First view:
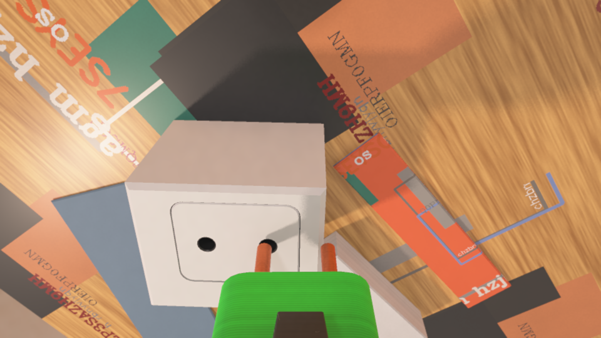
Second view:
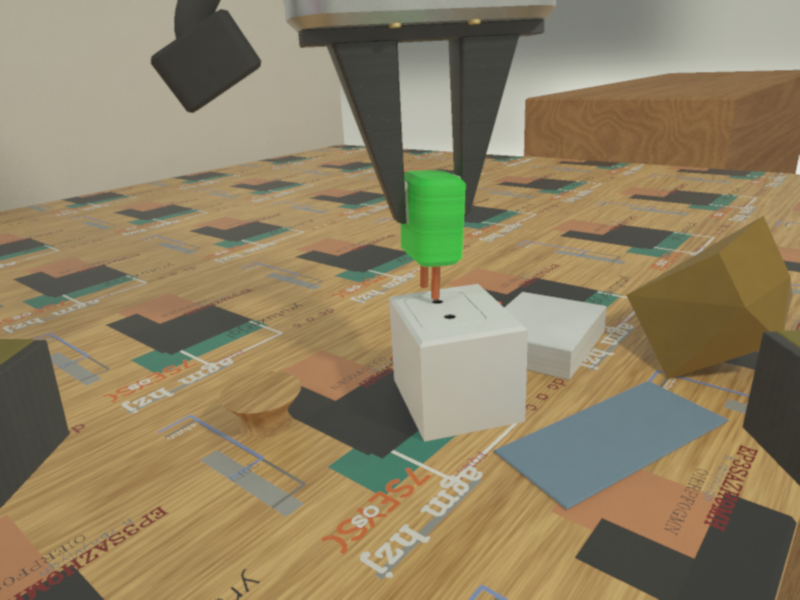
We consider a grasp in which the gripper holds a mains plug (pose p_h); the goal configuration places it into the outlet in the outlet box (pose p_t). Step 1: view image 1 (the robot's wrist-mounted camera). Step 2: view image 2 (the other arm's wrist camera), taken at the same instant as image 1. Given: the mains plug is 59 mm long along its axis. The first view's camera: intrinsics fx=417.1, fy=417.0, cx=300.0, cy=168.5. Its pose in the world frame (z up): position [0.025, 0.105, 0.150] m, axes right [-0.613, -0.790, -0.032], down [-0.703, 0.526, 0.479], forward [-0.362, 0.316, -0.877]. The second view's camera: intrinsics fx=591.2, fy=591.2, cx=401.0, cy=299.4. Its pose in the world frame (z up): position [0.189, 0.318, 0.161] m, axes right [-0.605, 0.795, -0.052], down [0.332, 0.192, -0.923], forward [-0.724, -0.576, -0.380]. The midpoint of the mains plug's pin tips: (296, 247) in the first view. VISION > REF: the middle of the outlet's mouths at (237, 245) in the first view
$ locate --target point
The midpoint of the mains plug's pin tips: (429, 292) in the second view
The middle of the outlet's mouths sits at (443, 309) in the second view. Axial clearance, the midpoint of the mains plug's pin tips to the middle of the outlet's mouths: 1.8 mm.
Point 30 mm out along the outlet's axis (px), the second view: (441, 248)
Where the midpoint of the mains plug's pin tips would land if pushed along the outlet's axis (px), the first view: (296, 243)
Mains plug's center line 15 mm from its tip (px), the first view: (295, 286)
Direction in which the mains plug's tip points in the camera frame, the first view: [-0.01, -0.54, 0.84]

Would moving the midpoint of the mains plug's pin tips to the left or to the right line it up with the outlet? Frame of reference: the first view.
Left

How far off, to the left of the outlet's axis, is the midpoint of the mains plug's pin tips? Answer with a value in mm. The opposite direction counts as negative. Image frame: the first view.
-17.7
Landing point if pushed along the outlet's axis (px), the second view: (429, 296)

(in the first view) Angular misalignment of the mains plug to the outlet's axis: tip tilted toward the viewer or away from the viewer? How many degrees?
3.7° toward

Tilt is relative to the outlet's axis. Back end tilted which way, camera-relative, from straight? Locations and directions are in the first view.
Away from the camera.

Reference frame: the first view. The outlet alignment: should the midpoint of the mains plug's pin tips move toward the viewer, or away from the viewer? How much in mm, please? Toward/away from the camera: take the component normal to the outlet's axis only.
4.2 mm away

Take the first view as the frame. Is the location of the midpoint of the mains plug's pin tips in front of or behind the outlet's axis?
In front

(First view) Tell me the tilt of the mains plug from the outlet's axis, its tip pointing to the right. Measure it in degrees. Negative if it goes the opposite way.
-2.8
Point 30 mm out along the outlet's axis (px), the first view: (217, 324)
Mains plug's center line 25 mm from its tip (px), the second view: (430, 244)

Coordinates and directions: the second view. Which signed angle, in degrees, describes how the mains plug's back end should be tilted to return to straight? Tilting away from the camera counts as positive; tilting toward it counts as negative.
-3.3°

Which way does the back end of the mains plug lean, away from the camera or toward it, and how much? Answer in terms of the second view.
Away from the camera, 3.3 degrees.
